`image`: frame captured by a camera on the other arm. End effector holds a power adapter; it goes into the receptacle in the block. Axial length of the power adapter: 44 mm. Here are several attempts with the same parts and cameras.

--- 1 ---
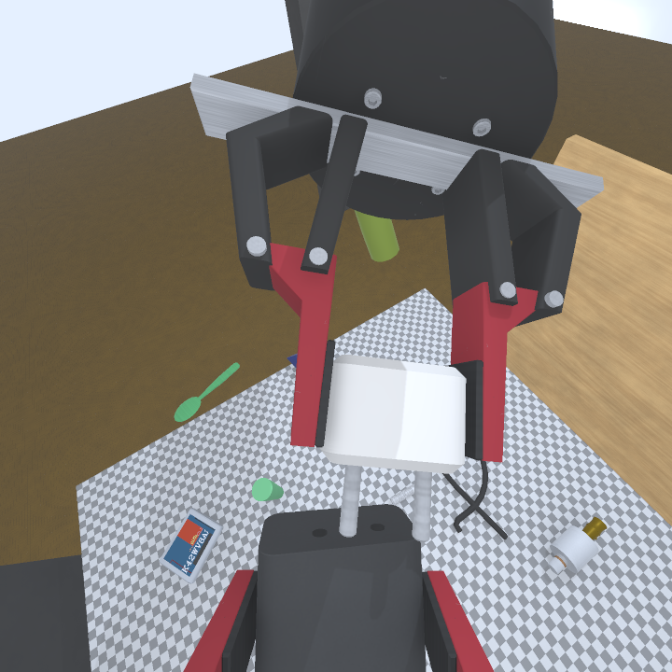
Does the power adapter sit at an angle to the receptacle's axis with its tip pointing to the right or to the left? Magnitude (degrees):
left, 6°
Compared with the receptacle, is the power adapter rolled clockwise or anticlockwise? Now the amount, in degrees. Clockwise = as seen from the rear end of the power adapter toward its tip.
clockwise, 3°
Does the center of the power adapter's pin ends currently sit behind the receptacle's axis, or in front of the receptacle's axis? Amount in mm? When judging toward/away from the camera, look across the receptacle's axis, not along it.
in front, 21.7 mm

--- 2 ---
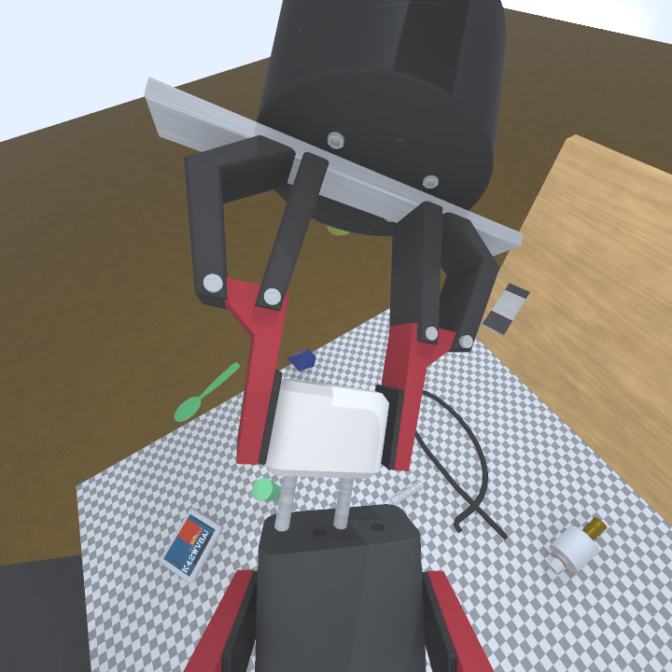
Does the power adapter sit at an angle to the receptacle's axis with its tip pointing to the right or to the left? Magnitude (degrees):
left, 10°
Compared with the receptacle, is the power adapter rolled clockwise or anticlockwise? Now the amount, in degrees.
anticlockwise, 11°
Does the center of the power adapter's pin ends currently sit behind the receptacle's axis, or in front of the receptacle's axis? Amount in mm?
in front, 2.8 mm

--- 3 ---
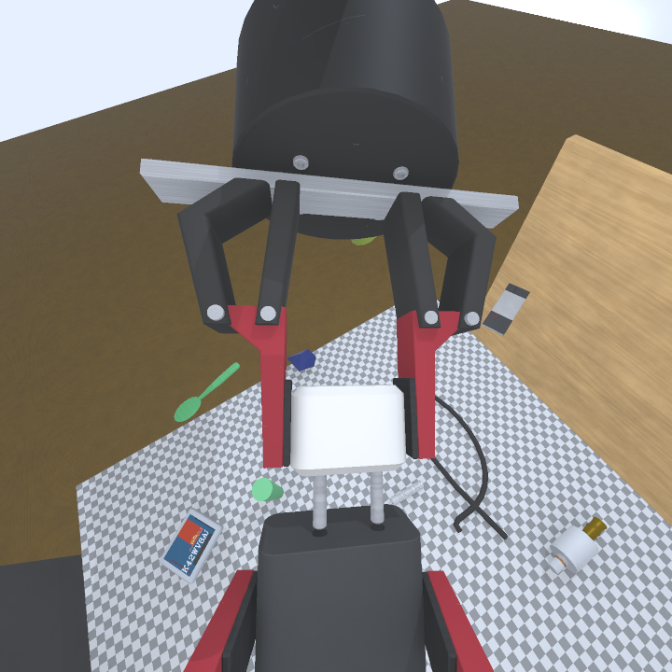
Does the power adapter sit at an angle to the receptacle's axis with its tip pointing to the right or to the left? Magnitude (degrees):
0°
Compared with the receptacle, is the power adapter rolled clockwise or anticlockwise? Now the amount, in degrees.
0°
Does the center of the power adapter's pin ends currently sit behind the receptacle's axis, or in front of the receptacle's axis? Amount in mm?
0.0 mm

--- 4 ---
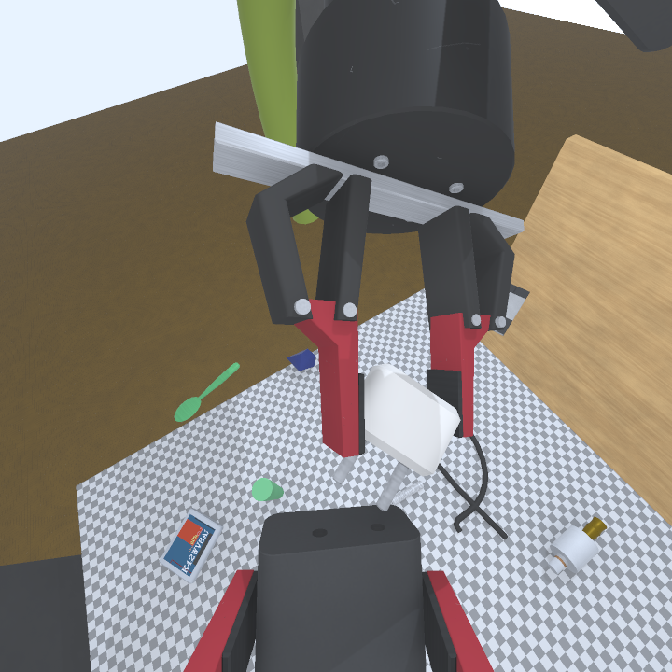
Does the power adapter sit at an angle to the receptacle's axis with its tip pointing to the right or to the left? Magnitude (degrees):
left, 33°
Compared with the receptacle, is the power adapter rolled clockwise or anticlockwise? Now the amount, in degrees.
anticlockwise, 3°
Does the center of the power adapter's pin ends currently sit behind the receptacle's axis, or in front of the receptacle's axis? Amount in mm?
behind, 7.3 mm

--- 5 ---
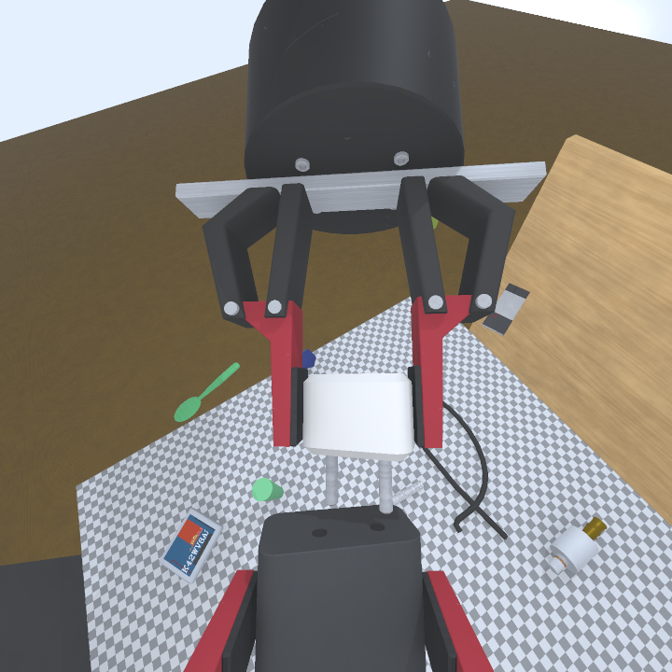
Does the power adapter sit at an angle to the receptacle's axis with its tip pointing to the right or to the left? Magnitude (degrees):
0°
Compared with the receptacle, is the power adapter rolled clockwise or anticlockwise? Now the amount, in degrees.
clockwise, 29°
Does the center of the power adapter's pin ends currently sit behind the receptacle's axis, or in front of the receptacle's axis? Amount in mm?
behind, 2.4 mm

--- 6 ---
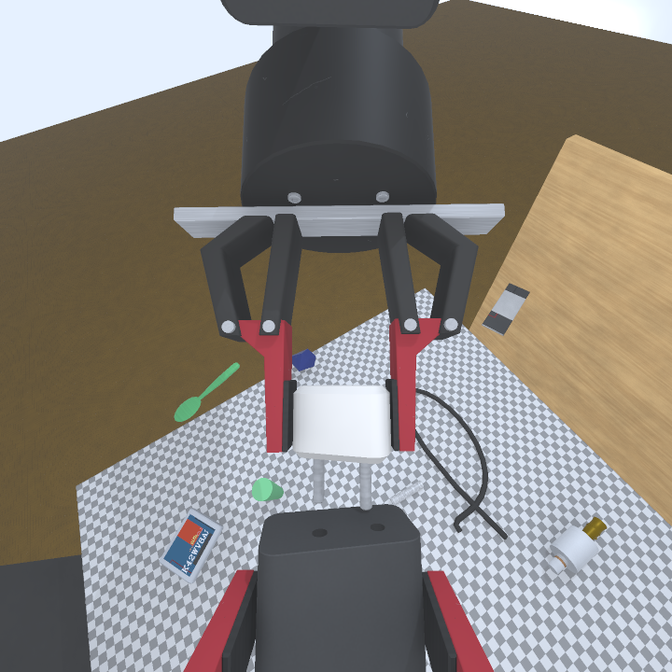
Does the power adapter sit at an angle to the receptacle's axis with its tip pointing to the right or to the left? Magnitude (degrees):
0°
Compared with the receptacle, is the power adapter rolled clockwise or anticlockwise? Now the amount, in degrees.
clockwise, 28°
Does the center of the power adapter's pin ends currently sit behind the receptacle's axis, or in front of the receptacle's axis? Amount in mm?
behind, 15.7 mm

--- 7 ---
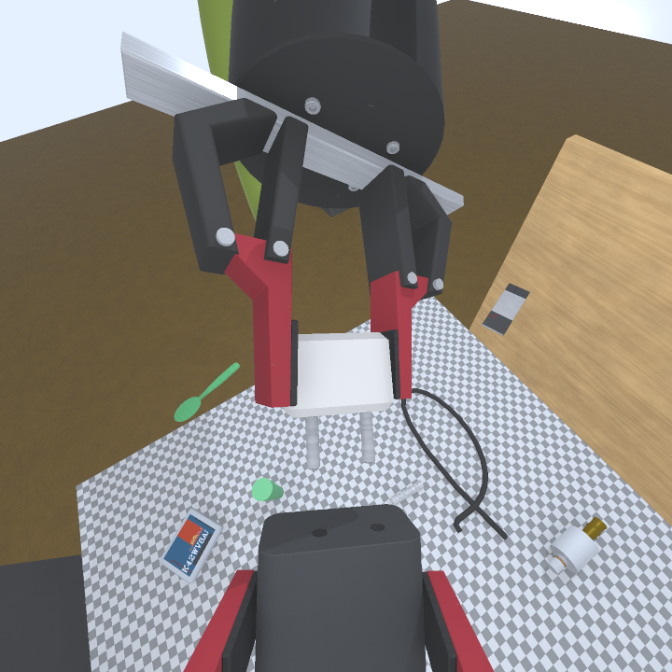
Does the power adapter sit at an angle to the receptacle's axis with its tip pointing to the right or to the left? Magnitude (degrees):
right, 3°
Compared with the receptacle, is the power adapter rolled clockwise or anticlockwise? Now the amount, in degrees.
anticlockwise, 1°
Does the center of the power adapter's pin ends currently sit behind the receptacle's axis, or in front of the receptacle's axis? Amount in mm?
behind, 1.3 mm

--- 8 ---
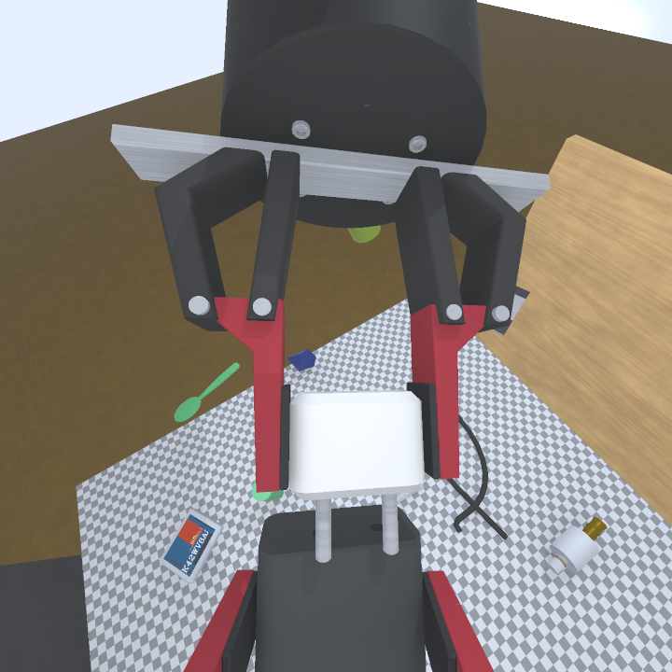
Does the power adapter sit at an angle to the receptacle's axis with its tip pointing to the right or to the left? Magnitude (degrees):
0°
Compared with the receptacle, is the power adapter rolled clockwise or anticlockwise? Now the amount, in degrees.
0°
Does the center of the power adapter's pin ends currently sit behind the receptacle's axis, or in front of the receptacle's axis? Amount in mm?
in front, 14.3 mm
